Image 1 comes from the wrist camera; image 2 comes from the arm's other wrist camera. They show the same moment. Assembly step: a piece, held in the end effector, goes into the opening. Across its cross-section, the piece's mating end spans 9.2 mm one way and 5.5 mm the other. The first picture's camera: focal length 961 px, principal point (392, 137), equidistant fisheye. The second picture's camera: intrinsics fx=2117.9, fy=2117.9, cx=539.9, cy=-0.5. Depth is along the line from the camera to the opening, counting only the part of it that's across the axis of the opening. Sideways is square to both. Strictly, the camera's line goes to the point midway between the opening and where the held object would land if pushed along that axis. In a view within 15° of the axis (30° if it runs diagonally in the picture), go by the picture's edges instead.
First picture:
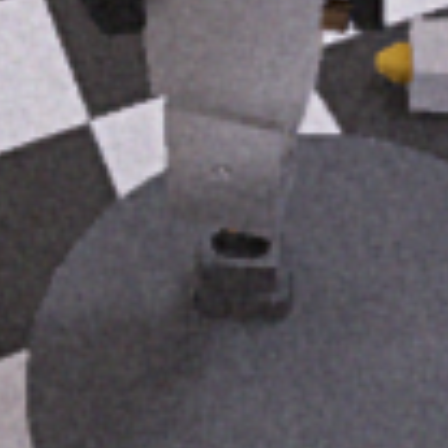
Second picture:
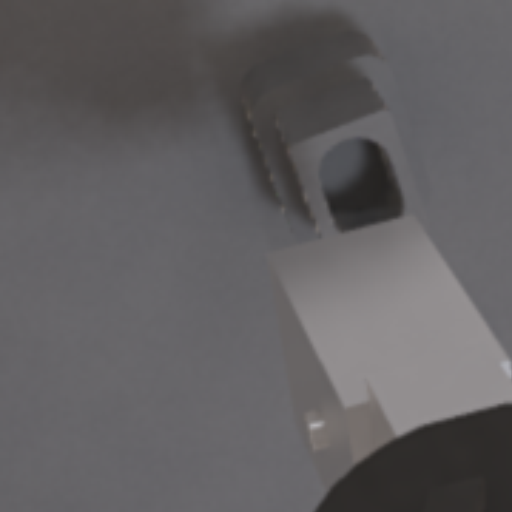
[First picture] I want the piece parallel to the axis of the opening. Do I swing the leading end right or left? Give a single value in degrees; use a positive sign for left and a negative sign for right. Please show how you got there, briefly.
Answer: Leading end at (232, 226)
30 mm back along its center line: (234, 82)
If it were straight, that would be at (219, 90)
The difference has a component of 15.9 px right
At about 7.92 px/mm, that's 15.9 / 7.92 = 2.0 mm
Its tail end leans asin(2.0 / 30) = 4° that way, so its leading end points left
Answer: -4

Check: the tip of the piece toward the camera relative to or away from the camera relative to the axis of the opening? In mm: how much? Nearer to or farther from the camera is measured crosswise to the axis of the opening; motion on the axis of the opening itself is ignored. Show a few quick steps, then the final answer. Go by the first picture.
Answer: The first picture: leading end at (232, 226), opening at (240, 242)
The second picture: leading end at (331, 279), opening at (361, 190)
Let g be the gap along the axis, d the offset away from the first picture's camera, and s the offset to the right in the first picture
s ≈ -1.0 mm
In the first picture it looks 2.6 mm out along the axis: 0.55 g + 0.83 d = 2.6
In the second picture it looks -5.3 mm across the axis (right is positive): 1.0 d + 0.06 s = -5.3
Solving: g = 12.6 mm, d = -5.2 mm
Answer: 5.2 mm toward

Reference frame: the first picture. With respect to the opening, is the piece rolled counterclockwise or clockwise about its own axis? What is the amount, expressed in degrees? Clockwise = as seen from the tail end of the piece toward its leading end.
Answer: 10° clockwise

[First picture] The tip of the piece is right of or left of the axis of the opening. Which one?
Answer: left

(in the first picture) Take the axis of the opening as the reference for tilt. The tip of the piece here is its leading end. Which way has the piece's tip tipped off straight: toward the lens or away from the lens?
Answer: Toward the lens, by 2°.

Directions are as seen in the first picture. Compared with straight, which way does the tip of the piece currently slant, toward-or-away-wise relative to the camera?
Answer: Toward the camera
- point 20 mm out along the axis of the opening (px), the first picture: (233, 167)
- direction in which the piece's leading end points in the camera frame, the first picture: [-0.13, 0.67, 0.73]
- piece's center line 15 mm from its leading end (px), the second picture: (384, 375)
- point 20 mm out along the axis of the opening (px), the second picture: (415, 296)
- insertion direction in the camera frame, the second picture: [-0.28, -0.32, 0.90]
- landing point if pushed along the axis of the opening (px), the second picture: (302, 213)
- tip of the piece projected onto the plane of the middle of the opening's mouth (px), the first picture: (237, 270)

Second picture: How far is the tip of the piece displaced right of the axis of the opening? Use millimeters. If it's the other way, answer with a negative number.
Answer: -5.3

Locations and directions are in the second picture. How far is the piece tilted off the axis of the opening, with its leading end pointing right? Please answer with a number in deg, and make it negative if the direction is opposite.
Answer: -3

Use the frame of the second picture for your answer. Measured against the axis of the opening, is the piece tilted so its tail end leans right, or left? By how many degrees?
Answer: 3° right
